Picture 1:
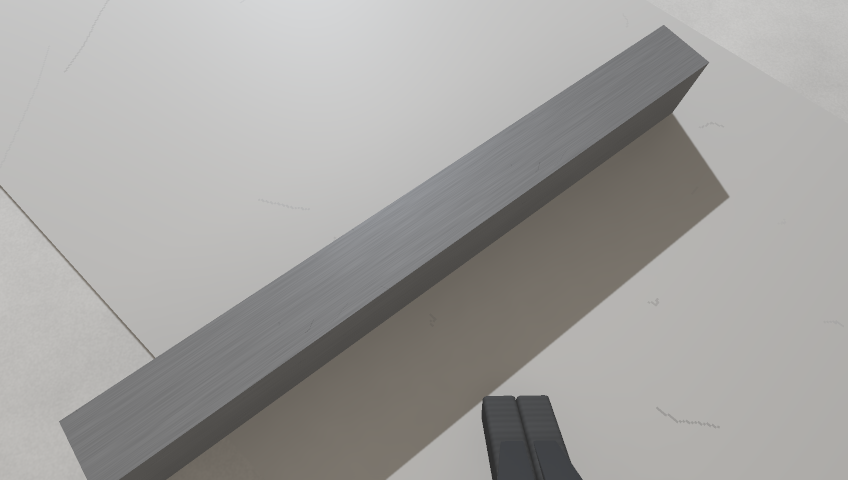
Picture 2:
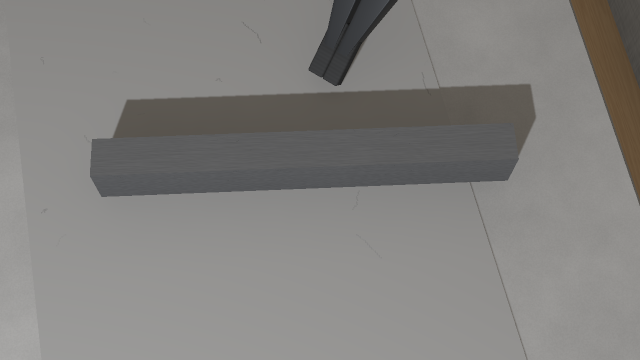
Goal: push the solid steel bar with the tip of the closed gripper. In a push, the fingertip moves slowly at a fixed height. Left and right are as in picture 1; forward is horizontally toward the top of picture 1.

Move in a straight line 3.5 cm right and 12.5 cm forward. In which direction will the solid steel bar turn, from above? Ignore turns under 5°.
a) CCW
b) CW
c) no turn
a

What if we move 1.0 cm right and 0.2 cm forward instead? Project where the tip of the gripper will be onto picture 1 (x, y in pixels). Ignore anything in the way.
(552, 399)
